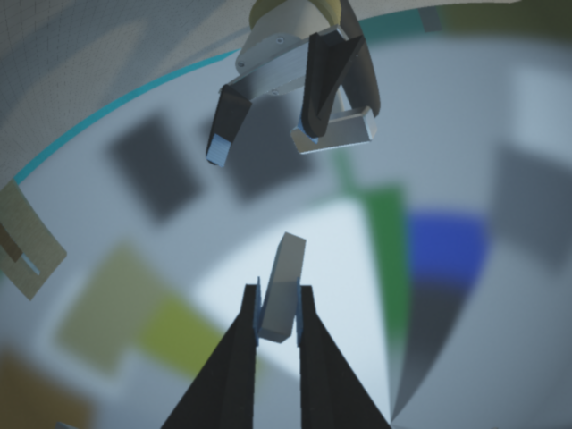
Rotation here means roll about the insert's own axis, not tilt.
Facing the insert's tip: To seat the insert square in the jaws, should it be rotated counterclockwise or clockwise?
clockwise
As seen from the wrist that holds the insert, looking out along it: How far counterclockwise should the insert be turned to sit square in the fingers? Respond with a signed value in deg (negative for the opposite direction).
18
